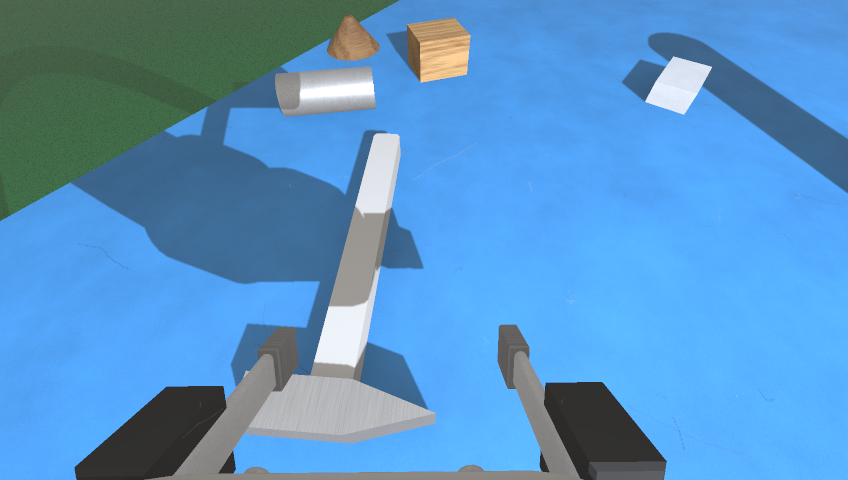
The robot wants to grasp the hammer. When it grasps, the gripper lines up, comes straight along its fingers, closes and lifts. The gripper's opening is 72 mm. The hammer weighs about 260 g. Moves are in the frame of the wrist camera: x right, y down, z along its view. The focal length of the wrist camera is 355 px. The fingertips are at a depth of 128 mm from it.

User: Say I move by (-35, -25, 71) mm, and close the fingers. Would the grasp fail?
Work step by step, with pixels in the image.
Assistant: Open fingertips: (280, 264) and (408, 262)
Their height above the table: 11 mm
Way in: clear.
The fingers overlap it by 15 mm from their tips.
Width at the pads: 18 mm
Once gripped, the pads press on it head-on.
Weight: about 260 g
Center of mass: (328, 380)
The pads can hold that.
Answer: No.
